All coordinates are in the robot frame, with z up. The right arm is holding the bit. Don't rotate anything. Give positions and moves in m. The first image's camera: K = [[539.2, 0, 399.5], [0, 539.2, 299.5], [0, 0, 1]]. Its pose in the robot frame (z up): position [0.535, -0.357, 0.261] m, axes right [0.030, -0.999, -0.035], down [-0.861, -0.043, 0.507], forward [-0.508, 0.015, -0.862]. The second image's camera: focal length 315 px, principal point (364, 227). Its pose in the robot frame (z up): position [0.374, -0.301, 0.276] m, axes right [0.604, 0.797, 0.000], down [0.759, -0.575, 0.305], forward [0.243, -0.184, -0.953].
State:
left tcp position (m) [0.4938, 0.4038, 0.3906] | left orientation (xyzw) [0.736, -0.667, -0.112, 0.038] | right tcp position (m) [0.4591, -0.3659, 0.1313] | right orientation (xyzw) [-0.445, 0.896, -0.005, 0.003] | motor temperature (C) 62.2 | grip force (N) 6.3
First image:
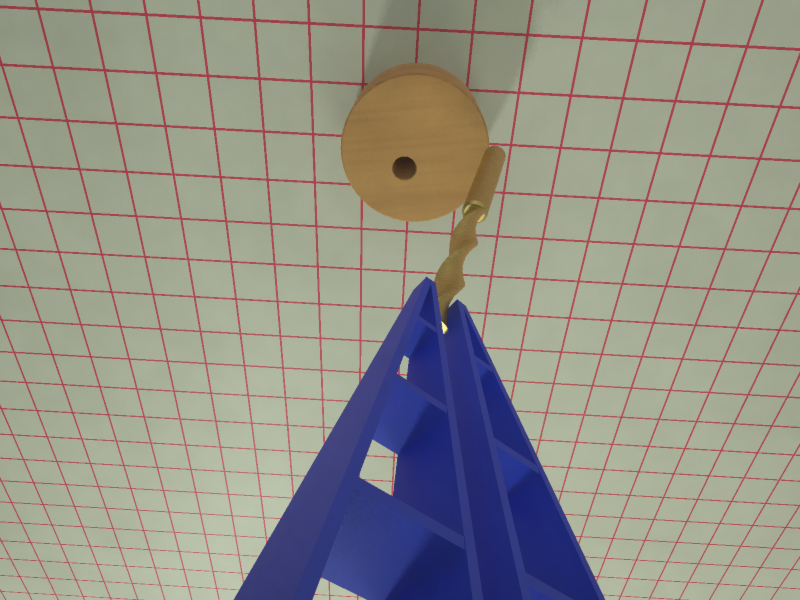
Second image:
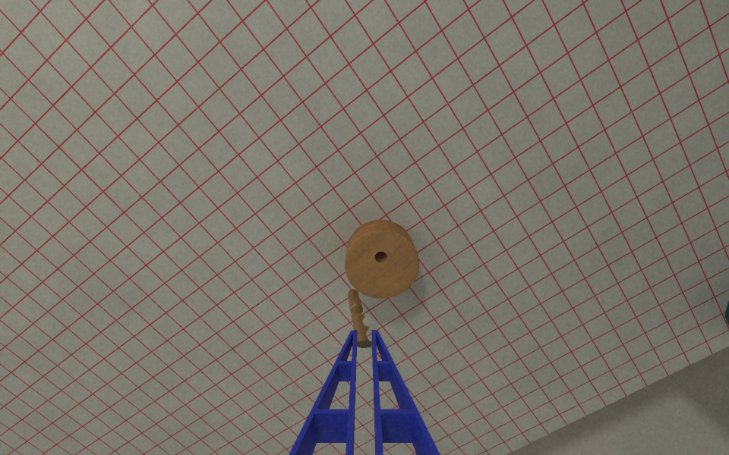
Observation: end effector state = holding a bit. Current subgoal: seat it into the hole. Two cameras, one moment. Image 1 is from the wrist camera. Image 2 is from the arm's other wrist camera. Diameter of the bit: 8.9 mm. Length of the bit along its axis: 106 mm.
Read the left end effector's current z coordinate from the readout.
0.3906
